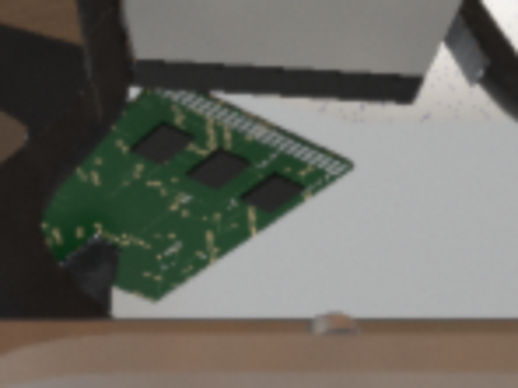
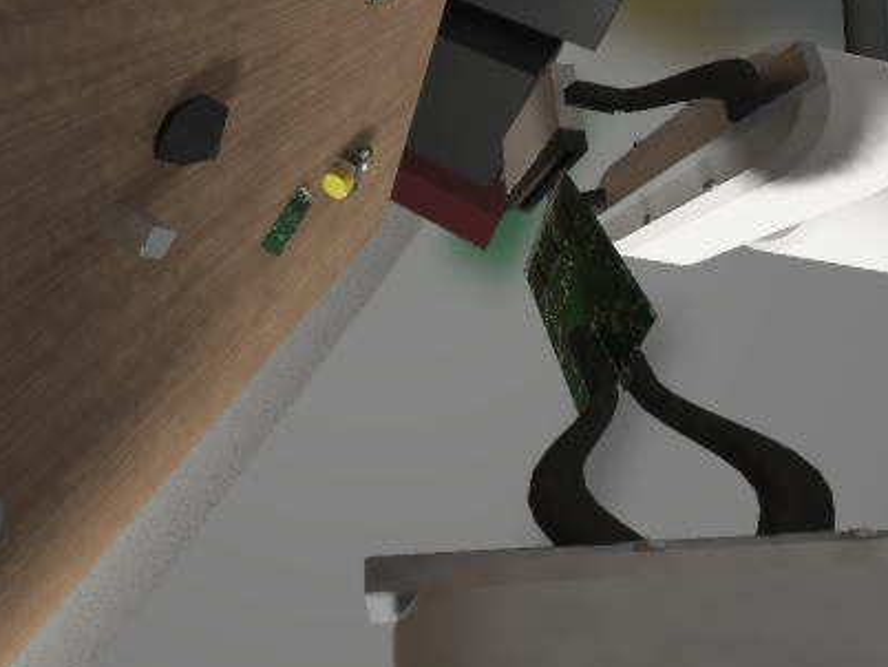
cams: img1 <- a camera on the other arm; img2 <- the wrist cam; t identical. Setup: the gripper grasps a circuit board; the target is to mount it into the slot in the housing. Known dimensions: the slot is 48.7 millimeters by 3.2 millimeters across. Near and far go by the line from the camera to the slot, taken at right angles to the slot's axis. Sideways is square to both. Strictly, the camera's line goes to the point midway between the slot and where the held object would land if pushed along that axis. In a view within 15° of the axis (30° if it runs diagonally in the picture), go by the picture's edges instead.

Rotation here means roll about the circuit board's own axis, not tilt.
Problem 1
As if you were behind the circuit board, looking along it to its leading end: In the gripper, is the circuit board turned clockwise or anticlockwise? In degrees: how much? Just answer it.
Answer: 9 deg clockwise
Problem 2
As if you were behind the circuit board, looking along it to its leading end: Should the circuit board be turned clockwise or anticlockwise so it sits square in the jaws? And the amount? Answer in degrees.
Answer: 9 deg anticlockwise
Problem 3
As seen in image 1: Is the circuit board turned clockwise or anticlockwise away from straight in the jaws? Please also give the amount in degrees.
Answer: 9 deg anticlockwise
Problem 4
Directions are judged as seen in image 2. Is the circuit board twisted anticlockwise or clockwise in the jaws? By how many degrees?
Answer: 9 deg clockwise
